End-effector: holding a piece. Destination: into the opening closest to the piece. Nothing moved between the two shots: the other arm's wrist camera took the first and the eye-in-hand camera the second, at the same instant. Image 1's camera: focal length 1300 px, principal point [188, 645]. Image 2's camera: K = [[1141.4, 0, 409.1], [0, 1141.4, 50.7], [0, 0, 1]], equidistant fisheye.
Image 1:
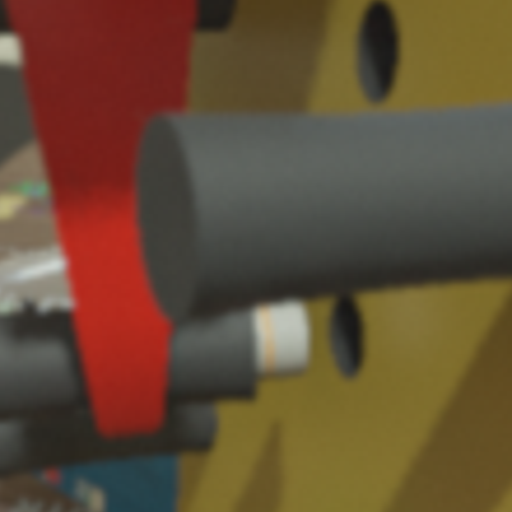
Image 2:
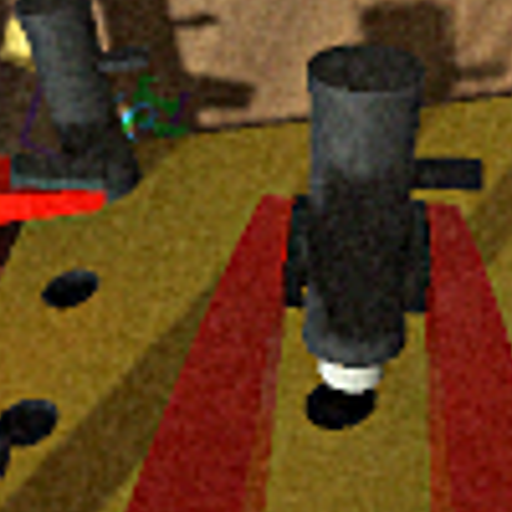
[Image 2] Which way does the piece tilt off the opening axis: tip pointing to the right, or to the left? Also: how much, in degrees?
left, 12°
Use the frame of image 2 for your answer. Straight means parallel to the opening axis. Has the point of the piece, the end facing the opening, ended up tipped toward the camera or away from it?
Toward the camera
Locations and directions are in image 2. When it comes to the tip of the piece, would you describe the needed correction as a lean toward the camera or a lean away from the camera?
Away
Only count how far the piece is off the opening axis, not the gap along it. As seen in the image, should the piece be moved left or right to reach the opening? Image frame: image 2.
Left
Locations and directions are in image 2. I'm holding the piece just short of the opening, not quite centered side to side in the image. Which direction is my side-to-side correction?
Leftward.
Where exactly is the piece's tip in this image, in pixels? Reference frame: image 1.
[300, 338]
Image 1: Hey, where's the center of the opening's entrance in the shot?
[346, 335]
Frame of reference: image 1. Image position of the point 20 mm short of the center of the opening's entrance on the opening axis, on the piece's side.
[191, 353]
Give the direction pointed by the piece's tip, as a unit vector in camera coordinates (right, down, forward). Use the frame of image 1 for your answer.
[0.99, -0.12, 0.09]
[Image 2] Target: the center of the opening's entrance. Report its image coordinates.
[340, 402]
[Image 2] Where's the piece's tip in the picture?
[353, 371]
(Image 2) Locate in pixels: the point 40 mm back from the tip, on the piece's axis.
[364, 114]
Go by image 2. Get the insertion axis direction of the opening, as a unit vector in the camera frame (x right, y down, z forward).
[0.13, 0.88, 0.47]
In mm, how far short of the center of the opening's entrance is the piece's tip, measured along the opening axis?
5 mm
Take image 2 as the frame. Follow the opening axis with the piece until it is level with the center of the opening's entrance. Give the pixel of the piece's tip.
[359, 396]
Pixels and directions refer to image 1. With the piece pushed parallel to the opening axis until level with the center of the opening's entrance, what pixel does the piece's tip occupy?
[337, 334]
